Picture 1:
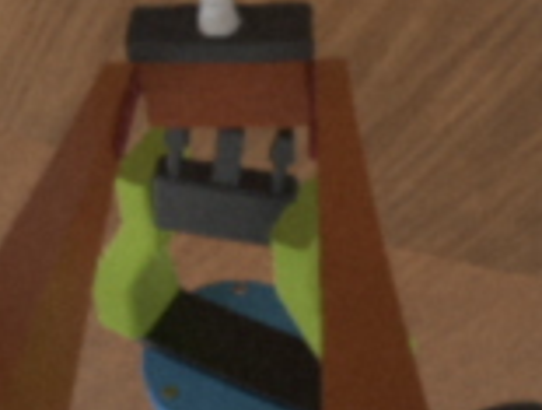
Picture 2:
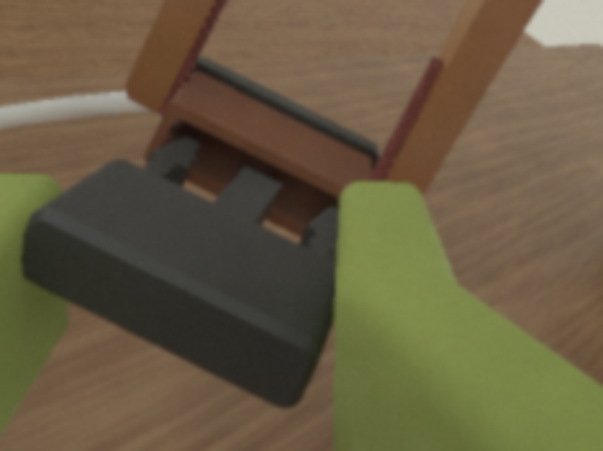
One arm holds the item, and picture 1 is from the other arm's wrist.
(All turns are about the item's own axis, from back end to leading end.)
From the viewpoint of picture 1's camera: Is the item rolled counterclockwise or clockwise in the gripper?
Counterclockwise
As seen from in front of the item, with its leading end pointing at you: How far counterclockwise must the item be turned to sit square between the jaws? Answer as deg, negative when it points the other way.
-22
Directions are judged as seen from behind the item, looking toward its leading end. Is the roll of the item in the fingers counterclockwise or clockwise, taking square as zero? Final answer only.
Clockwise
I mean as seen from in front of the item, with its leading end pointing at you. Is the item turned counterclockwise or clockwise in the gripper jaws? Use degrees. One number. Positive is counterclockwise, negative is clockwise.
22
